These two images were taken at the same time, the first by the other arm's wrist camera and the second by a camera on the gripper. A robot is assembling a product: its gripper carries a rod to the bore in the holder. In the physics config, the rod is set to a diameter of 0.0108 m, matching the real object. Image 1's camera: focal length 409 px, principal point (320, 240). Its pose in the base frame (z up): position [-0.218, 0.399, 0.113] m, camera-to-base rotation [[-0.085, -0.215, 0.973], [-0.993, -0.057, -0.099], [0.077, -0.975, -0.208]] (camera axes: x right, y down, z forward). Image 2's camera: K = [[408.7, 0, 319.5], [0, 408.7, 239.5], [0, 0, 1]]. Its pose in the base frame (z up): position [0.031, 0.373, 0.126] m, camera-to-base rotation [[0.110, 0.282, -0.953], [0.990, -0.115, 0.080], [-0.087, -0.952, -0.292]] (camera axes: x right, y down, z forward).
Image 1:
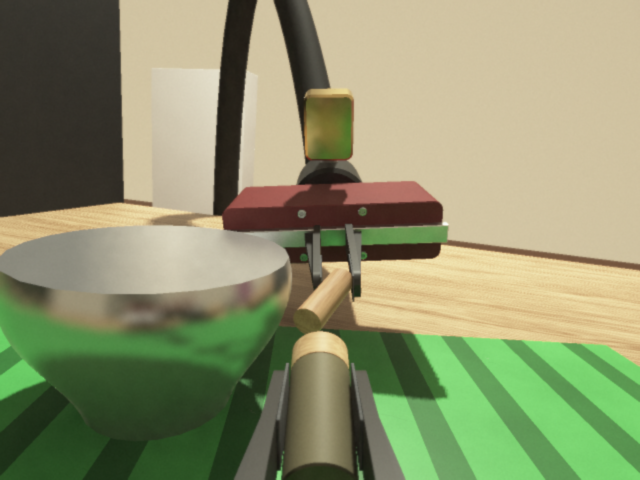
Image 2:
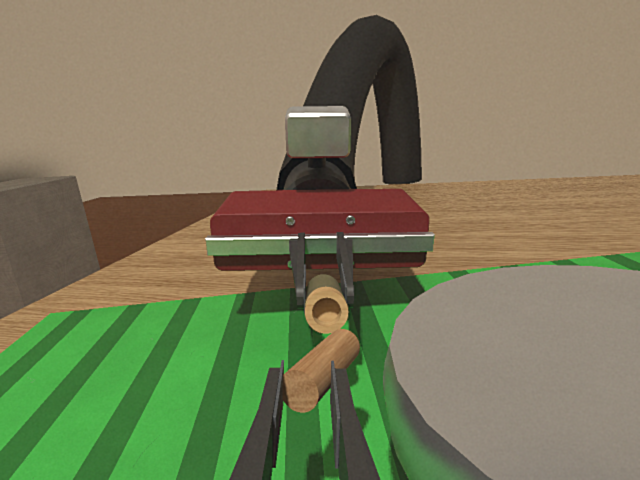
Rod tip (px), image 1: (307, 321)
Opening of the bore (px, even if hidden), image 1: (319, 353)
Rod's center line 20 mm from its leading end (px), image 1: (329, 295)
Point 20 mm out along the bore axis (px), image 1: (319, 314)
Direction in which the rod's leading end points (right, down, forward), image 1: [-0.41, 0.36, -0.84]
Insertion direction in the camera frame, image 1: [0.00, 0.43, -0.90]
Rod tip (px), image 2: (343, 345)
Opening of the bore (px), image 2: (326, 312)
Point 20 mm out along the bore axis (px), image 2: (329, 326)
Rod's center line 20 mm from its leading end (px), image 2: (319, 369)
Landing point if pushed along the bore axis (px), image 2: (338, 325)
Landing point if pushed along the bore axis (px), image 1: (304, 367)
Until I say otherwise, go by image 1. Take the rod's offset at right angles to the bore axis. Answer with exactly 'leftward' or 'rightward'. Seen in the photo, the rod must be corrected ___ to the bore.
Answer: rightward
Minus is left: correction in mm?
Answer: 4.4 mm
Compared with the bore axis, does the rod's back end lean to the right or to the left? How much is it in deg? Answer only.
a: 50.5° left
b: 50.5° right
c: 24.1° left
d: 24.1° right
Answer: d
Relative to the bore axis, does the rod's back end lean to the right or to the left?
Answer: Right
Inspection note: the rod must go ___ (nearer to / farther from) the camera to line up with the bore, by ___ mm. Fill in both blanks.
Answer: Nearer to, 5.5 mm
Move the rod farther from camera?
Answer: No
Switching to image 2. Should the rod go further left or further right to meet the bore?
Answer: left
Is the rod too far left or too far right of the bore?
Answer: right
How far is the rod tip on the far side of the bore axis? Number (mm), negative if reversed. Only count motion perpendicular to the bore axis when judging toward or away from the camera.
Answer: 6.1
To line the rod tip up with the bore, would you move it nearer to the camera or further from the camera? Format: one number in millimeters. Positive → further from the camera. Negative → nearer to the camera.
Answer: -6.1
